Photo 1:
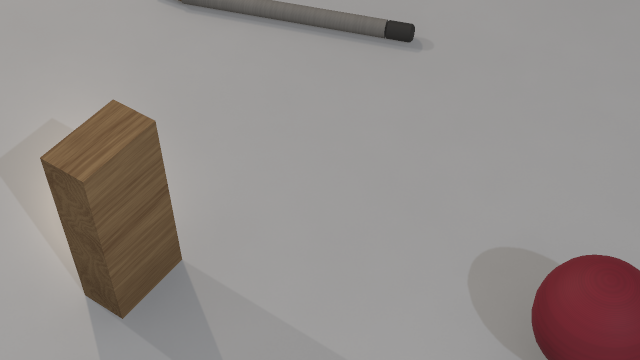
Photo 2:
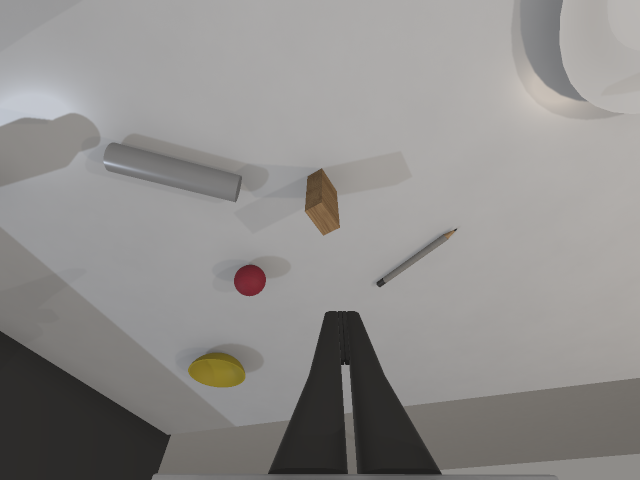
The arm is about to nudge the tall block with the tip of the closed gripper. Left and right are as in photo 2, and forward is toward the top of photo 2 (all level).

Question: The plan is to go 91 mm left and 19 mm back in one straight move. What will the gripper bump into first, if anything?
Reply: Nothing
